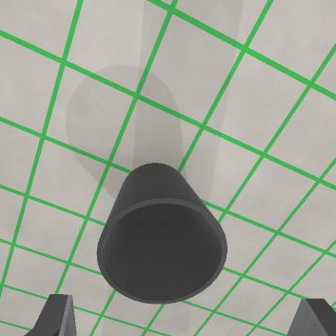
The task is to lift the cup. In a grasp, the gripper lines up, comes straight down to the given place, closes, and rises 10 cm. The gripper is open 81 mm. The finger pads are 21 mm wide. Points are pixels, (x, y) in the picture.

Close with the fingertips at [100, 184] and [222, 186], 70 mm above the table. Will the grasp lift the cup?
No
